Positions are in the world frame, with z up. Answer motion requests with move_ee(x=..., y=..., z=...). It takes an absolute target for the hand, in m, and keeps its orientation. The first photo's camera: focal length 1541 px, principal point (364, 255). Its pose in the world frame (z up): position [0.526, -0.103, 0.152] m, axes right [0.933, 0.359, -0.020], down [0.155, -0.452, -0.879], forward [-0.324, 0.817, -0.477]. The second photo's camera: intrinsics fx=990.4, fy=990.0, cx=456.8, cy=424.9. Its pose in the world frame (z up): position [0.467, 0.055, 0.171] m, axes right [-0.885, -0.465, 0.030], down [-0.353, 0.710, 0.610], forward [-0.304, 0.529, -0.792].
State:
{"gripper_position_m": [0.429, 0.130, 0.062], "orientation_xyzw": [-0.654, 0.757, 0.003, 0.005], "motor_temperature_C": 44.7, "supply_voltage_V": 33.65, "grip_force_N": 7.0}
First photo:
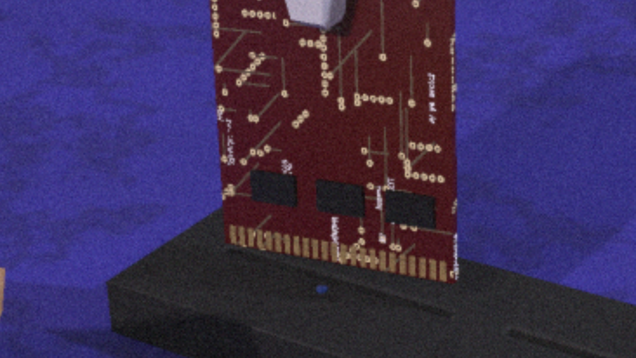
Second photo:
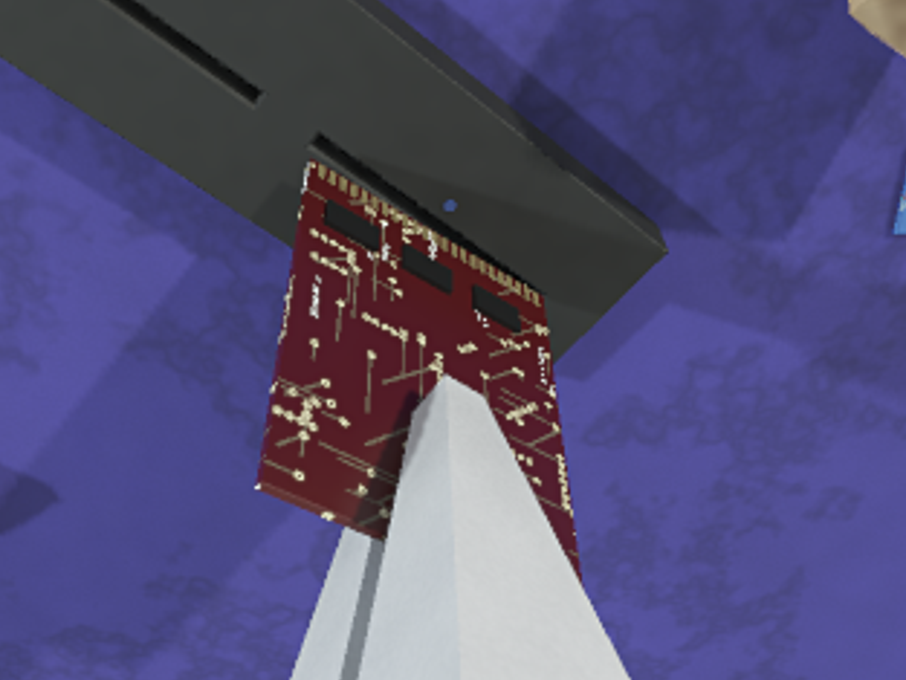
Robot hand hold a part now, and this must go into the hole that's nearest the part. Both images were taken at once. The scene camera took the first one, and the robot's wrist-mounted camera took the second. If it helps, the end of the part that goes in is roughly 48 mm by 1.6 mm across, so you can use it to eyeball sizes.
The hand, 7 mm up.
move_ee(x=0.429, y=0.130, z=0.069)

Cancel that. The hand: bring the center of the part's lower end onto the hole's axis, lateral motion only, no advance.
move_ee(x=0.429, y=0.130, z=0.062)

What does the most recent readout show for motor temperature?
44.7 C
